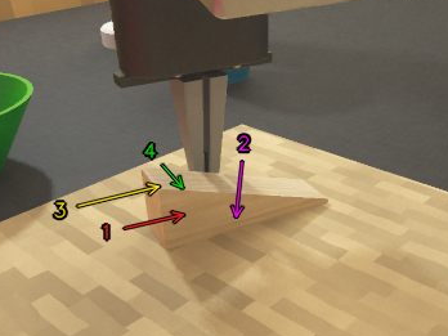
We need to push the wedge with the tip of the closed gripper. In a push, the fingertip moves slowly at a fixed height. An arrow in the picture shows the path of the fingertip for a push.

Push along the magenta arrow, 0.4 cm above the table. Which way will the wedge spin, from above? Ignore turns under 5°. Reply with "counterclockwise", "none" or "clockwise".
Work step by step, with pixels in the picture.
The push goes from [242, 161] to [236, 216].
In the picture, it goes mostly down.
The center of mass is at [217, 201]. Projected to the push's height, it's at [217, 213].
The push's line passes right of the center of mass.
Pushing down, right of the center of mass, turns it clockwise.
Answer: clockwise
